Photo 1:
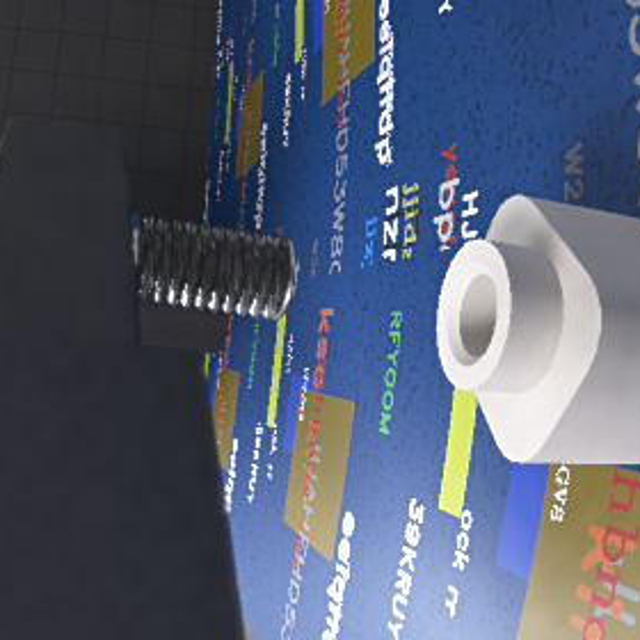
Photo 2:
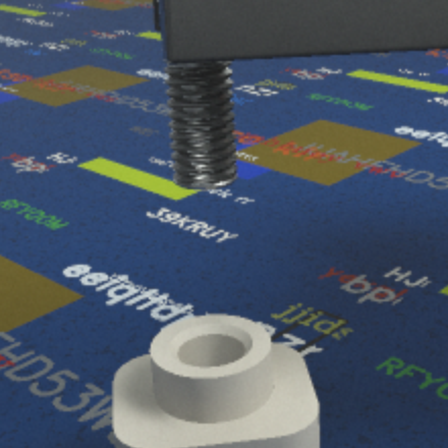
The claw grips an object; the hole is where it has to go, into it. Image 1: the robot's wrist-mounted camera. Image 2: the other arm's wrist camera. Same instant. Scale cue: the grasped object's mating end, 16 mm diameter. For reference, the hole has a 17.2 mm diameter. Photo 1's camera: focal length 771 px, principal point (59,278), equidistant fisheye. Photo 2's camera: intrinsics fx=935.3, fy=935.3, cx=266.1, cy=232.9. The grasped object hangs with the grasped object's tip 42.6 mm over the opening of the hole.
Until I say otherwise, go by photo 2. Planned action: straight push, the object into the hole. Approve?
Not yet. Swing the object's rear end 3 degrees toward the viewer, pivoting on its tip. Move the object 2 mm to the left and 5 mm toward the viewer. Then slide it straight in.
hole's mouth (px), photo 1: (471,314)
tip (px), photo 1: (284,278)
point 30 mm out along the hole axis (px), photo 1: (338,299)
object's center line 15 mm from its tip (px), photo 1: (206,266)
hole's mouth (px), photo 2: (210,344)
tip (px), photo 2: (205,180)
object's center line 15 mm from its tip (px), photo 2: (201,119)
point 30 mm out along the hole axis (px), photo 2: (203,236)
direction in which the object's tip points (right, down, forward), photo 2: [0.04, 0.93, 0.37]
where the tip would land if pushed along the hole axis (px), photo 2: (216,334)
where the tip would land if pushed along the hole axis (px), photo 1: (482,301)
